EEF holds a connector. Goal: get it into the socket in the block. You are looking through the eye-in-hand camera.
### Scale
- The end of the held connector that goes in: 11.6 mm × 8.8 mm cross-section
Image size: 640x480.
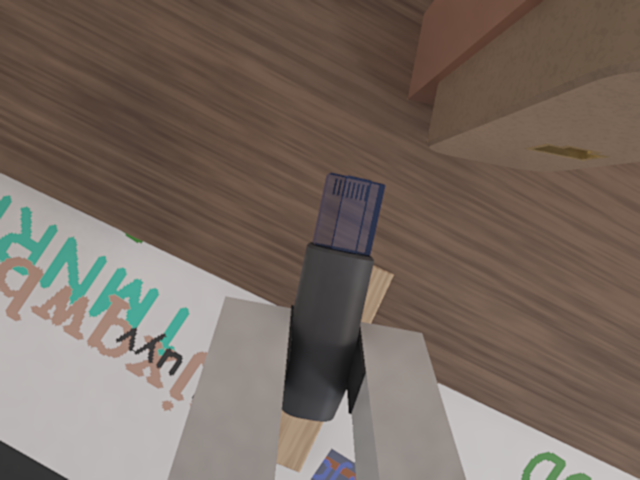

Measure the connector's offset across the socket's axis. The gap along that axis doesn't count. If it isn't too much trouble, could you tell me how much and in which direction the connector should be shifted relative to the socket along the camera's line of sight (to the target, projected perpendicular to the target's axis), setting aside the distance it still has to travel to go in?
16.1 mm away from the camera
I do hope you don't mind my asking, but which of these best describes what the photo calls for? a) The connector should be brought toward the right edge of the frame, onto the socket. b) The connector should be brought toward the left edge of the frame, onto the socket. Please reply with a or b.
a
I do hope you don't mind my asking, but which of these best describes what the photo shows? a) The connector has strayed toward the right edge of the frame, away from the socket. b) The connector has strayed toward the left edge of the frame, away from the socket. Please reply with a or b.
b
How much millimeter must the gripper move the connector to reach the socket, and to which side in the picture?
41.2 mm to the right
